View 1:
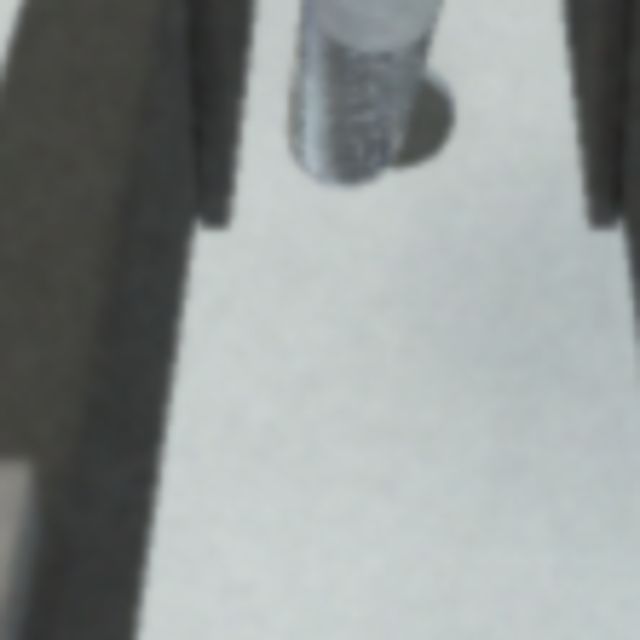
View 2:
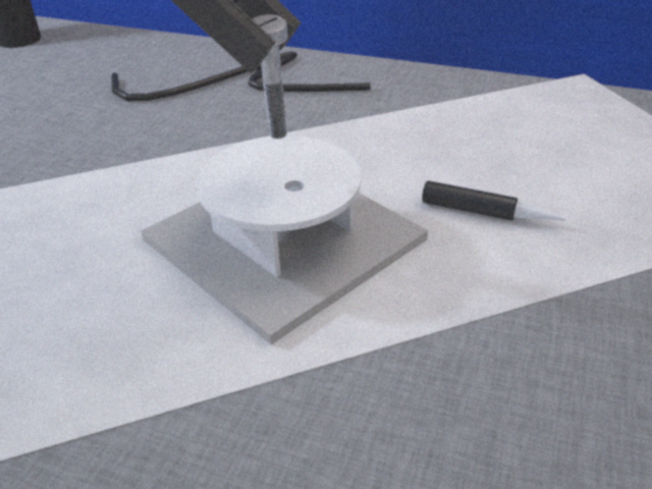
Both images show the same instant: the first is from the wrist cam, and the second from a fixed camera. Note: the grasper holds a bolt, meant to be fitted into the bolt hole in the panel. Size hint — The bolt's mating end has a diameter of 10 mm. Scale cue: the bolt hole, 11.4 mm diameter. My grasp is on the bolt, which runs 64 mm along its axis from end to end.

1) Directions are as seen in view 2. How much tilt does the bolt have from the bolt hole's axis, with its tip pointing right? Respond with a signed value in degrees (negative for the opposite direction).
+1
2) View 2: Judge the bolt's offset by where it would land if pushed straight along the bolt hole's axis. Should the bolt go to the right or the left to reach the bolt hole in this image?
The right
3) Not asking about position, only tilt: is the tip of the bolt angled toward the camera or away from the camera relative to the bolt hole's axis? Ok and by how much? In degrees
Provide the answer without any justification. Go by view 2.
away, 5°
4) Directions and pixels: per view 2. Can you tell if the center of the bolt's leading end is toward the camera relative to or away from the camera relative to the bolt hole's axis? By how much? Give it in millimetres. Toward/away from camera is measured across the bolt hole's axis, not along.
away, 9 mm
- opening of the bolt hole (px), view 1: (398, 112)
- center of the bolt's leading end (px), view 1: (343, 133)
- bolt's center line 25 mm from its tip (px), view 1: (365, 28)
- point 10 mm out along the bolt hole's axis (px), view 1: (397, 80)
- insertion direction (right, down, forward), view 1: [0.00, 0.44, 0.90]
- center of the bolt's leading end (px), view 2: (278, 134)
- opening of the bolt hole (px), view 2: (294, 185)
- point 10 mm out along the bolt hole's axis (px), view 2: (293, 170)
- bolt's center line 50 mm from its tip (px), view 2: (269, 49)
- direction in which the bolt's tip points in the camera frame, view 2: [0.04, 0.72, 0.69]
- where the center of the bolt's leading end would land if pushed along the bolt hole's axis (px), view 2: (281, 178)
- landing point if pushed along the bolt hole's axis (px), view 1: (352, 217)
